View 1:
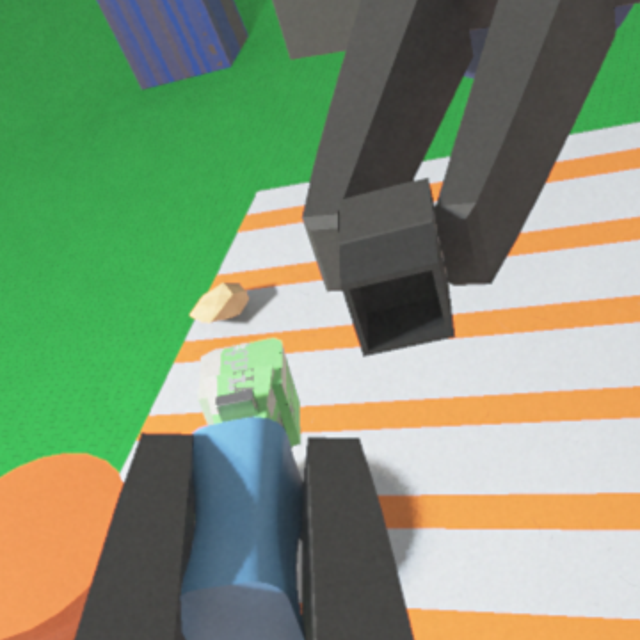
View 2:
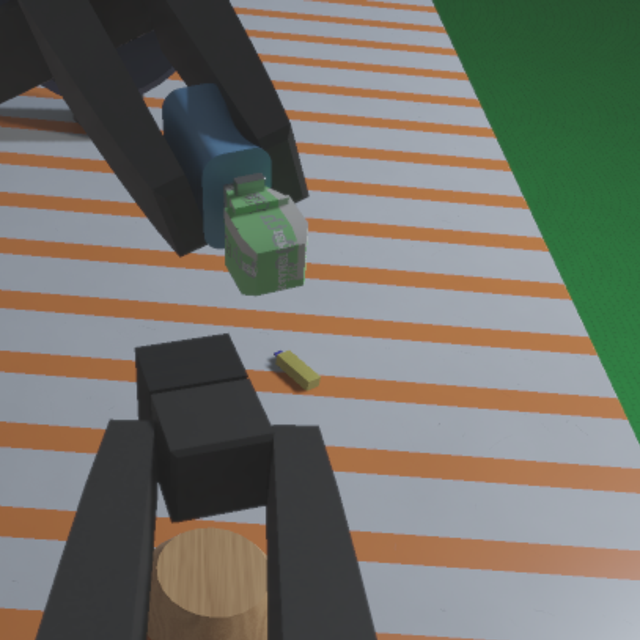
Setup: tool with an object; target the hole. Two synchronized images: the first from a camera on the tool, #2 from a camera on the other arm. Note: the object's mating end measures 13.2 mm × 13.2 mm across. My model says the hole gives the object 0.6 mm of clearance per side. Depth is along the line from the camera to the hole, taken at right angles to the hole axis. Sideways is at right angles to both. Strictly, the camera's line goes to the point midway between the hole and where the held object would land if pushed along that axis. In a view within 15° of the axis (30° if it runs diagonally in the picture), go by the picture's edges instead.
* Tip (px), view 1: (252,366)
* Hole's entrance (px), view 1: (398,312)
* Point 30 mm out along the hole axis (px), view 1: (406,433)
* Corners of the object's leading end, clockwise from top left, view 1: (215,349), (273,337), (287,382), (231,393)
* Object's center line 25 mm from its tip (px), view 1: (249,472)
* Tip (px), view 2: (280,270)
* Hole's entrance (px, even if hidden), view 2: (182,377)
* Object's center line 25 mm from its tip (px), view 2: (238,202)
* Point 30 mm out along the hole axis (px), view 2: (146,284)
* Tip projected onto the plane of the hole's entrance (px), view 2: (309,320)
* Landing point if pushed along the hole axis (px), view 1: (256,304)
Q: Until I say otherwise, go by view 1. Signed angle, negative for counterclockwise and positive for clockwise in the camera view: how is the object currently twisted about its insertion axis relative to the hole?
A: 3.2°
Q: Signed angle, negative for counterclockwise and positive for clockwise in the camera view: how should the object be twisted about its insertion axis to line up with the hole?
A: -3.2°
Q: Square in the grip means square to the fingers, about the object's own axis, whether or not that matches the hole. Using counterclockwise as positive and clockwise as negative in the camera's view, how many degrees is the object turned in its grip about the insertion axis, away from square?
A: +16.0°
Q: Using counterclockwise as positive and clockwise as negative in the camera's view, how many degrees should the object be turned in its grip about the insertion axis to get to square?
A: -16.0°
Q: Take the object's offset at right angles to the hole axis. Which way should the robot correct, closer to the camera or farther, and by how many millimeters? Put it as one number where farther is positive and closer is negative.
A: +2.0 mm
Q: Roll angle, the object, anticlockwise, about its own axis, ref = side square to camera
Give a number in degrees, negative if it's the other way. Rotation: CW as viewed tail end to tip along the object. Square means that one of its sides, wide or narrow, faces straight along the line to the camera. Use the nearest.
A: 16.0
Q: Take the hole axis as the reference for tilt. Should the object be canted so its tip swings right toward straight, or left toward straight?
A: Right
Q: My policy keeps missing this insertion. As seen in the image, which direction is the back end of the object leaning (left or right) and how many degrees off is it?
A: Right, 2.1 degrees
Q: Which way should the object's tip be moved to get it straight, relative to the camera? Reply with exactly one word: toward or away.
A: toward
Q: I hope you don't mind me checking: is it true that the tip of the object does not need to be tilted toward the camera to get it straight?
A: No
